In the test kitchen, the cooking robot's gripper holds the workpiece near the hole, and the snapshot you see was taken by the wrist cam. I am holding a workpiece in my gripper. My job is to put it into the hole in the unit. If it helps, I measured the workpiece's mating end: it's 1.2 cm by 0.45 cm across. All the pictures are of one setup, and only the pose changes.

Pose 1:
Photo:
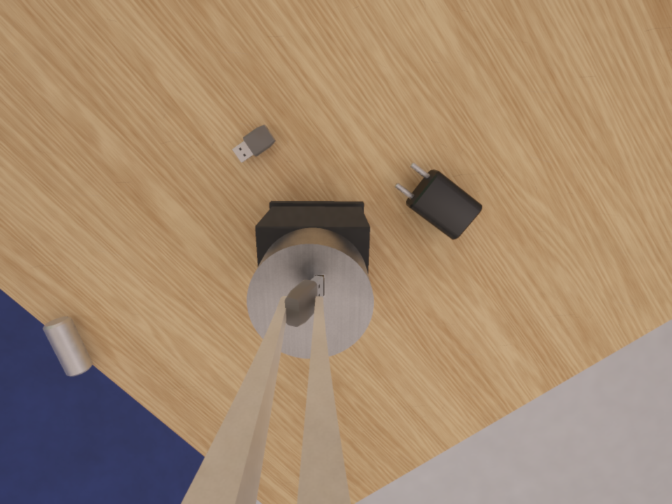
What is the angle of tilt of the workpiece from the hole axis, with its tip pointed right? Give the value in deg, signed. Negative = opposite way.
22

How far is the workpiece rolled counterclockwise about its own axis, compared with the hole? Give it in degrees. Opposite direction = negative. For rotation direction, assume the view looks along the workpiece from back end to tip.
0

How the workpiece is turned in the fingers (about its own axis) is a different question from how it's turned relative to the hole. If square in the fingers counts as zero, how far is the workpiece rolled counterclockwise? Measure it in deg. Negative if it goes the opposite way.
0

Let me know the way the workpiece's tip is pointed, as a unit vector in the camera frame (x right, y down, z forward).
[0.36, -0.31, 0.88]

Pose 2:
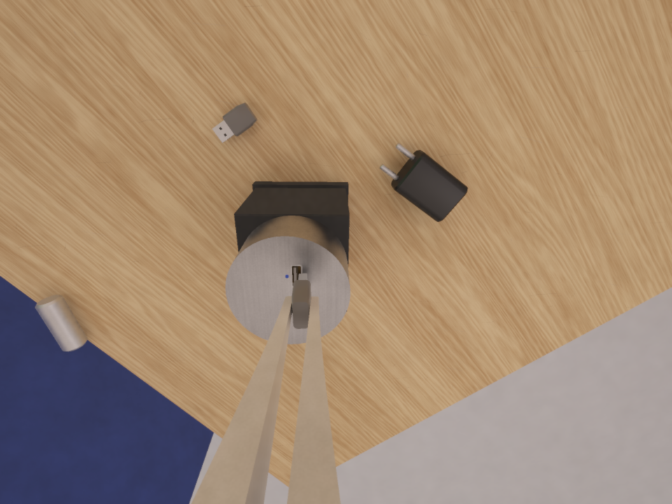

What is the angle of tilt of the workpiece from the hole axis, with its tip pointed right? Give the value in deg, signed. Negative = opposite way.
-2

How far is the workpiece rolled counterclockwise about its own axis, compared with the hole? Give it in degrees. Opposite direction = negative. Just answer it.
1

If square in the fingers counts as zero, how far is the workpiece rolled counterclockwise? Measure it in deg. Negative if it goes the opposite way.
1

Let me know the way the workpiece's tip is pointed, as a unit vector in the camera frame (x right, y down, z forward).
[-0.04, -0.39, 0.92]

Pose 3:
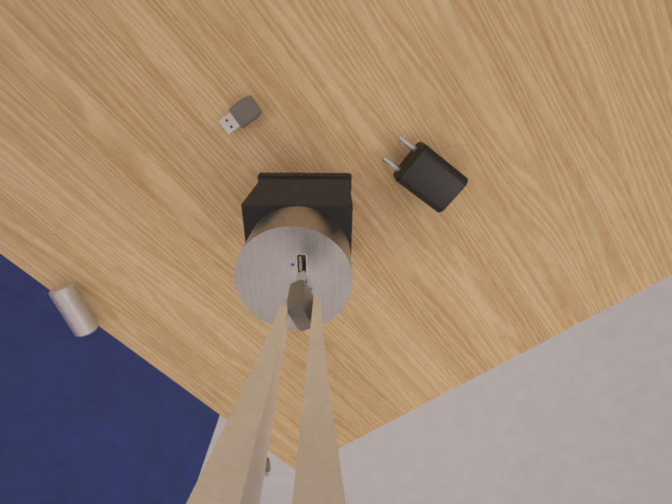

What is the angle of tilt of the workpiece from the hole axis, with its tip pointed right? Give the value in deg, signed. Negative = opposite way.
0

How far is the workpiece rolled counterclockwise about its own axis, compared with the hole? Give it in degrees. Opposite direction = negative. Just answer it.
24

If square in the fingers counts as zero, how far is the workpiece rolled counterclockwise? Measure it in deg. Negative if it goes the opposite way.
24

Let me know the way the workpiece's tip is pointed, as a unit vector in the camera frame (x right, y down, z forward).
[0.01, -0.50, 0.87]

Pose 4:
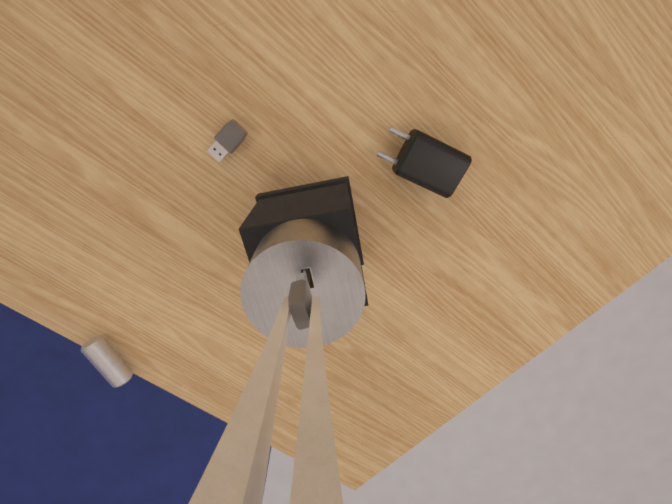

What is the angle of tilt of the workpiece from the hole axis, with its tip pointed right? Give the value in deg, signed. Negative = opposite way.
-1

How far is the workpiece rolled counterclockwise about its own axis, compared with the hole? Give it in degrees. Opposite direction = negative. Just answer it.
5

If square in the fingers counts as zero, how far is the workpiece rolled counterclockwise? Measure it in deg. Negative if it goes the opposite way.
17

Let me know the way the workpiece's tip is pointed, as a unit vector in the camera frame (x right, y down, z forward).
[-0.02, -0.42, 0.91]

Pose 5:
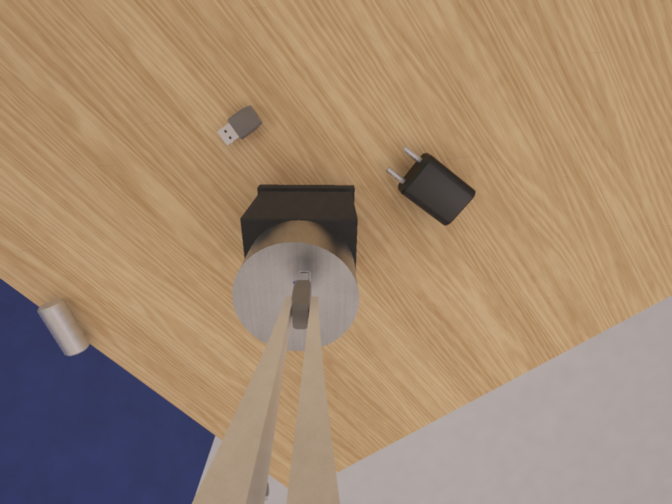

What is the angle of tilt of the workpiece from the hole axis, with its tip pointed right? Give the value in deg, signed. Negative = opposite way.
0

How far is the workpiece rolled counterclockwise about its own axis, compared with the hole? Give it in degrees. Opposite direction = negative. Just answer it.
0

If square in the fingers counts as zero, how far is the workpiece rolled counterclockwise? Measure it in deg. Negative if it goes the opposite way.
0

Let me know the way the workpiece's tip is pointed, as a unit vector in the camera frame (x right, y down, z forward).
[-0.01, -0.42, 0.91]

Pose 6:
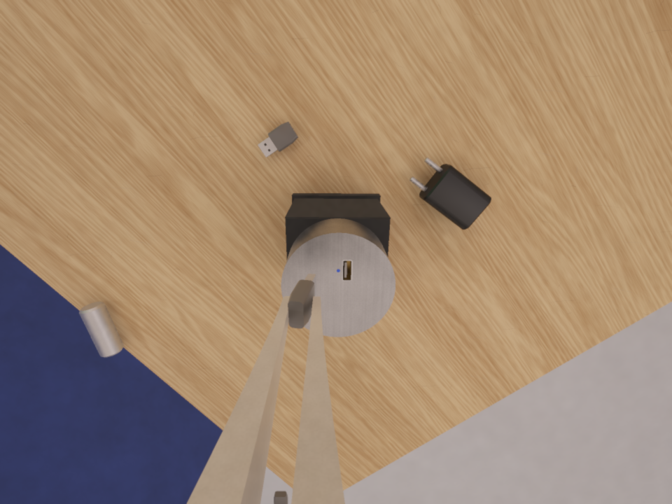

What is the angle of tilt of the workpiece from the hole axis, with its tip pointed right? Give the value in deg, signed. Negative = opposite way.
11

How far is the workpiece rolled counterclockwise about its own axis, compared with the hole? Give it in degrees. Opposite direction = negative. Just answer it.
0

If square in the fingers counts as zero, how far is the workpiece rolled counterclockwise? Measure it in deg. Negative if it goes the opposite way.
0

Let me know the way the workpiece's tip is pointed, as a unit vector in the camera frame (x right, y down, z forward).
[0.18, -0.38, 0.91]

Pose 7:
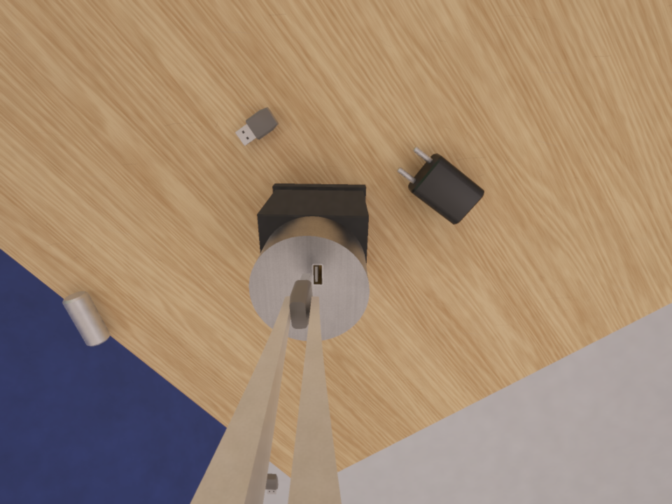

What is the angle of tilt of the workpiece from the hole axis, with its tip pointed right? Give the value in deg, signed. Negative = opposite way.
2

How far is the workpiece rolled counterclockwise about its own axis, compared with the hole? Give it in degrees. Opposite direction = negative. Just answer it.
4

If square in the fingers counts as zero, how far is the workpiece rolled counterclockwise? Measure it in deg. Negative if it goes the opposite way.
4

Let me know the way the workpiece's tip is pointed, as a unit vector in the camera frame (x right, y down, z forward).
[0.06, -0.40, 0.92]

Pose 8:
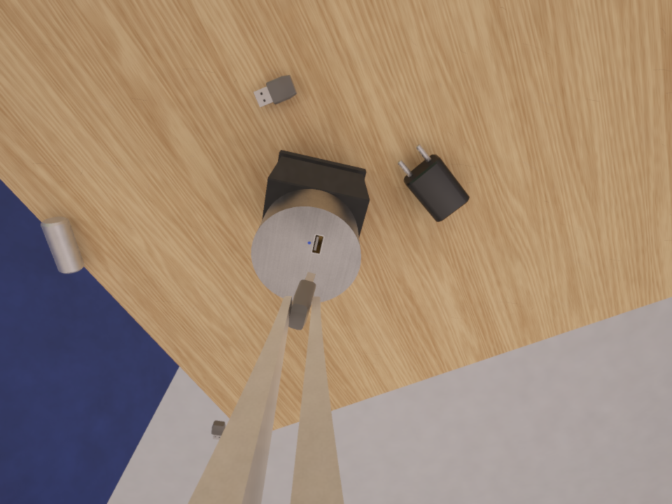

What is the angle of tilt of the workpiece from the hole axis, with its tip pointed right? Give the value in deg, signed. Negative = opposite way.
6

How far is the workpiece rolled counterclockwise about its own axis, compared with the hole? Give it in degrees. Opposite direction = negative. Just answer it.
-1

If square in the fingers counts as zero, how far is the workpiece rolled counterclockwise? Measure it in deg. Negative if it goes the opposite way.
-14

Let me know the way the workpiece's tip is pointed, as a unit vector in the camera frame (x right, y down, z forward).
[0.11, -0.44, 0.89]
